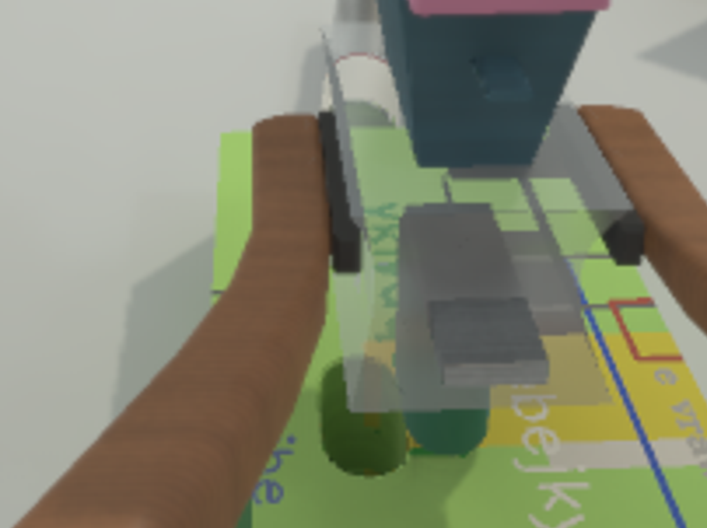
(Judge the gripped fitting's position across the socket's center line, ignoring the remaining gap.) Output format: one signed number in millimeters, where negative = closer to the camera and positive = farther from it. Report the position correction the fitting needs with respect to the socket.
-1.5

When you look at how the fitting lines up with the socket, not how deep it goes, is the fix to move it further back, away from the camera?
No

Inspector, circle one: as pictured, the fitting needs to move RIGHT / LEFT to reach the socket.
Left

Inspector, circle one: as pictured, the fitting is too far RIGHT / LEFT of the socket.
Right
